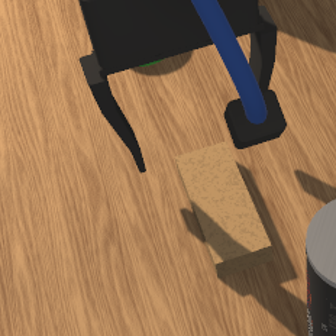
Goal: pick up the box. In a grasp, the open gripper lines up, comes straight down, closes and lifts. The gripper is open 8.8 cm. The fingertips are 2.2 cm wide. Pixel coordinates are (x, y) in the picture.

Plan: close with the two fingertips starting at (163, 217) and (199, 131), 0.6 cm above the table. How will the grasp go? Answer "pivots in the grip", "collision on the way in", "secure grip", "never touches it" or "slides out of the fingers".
slides out of the fingers
